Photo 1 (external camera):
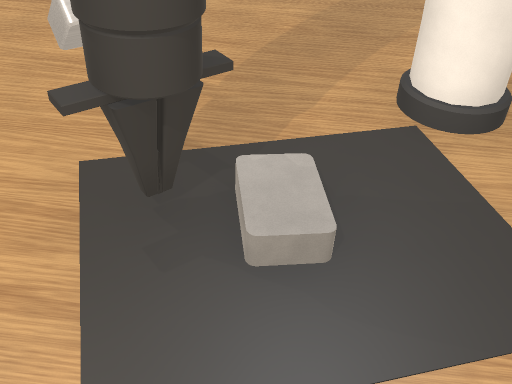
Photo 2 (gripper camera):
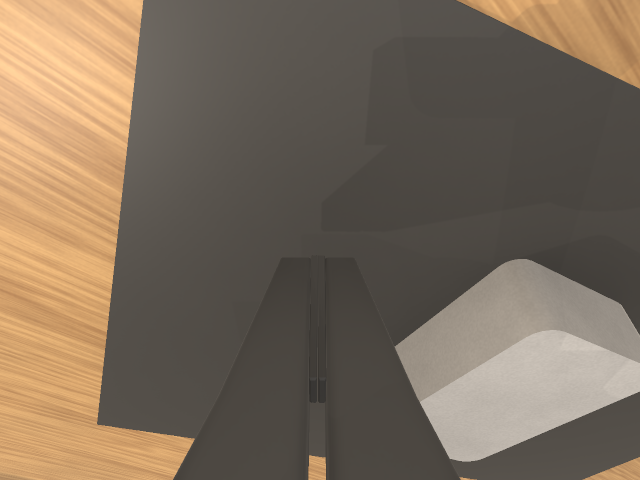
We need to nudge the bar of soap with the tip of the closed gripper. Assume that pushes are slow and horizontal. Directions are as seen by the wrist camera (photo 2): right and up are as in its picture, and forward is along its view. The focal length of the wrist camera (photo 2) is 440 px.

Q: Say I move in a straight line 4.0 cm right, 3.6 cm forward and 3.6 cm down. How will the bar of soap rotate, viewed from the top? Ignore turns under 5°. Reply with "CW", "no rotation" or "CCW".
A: CCW
